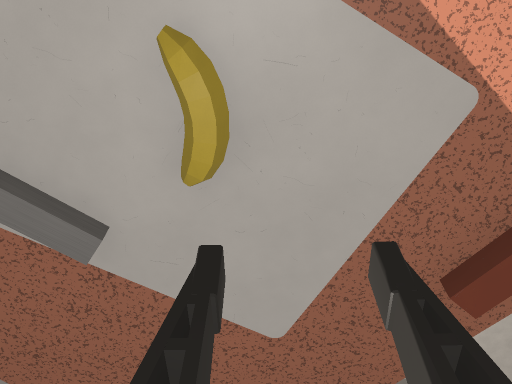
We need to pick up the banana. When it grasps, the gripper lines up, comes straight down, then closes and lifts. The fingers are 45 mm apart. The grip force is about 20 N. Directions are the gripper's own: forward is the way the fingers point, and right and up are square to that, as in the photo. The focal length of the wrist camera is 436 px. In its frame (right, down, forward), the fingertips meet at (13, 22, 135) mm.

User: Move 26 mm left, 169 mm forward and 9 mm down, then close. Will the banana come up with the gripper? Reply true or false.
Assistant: false

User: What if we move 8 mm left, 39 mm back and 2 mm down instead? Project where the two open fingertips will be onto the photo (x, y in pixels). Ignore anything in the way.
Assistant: (178, 374) and (370, 371)

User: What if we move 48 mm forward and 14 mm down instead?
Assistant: (234, 217) and (340, 215)
